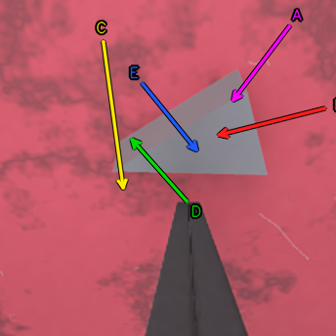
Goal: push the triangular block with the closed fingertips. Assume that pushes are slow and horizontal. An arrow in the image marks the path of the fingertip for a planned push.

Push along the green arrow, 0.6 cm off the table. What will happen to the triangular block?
It slides, and turns clockwise by about 25° (seen from above).
